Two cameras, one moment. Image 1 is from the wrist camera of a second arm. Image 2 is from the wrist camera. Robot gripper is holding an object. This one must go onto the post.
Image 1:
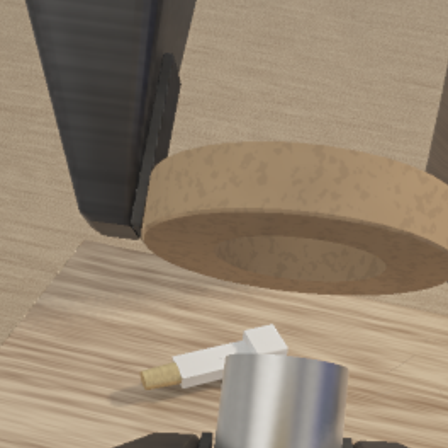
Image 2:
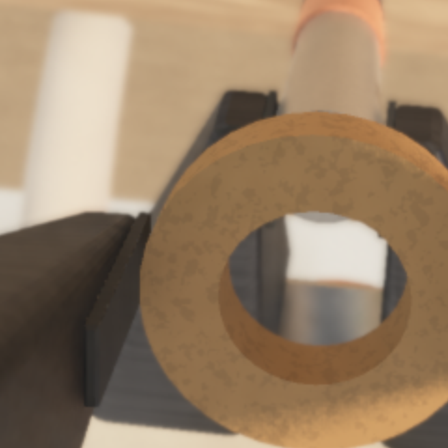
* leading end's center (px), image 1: (299, 260)
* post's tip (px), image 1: (287, 363)
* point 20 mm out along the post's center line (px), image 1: (304, 198)
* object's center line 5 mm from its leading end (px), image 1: (304, 217)
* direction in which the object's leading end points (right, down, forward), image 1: [-0.10, 0.96, -0.28]
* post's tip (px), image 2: (325, 168)
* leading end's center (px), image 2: (318, 266)
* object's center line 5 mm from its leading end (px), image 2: (315, 290)
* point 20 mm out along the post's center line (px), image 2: (315, 252)
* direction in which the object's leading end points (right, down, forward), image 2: [0.02, -0.25, 0.97]
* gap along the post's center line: 10.6 mm
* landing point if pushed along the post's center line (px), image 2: (323, 220)
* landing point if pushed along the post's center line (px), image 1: (289, 356)

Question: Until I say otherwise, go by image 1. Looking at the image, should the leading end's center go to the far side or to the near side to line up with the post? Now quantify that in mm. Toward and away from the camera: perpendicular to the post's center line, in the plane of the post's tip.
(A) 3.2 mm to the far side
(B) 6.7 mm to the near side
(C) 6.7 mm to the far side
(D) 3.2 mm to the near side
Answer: C

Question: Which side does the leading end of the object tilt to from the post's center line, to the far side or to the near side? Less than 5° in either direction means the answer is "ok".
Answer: ok
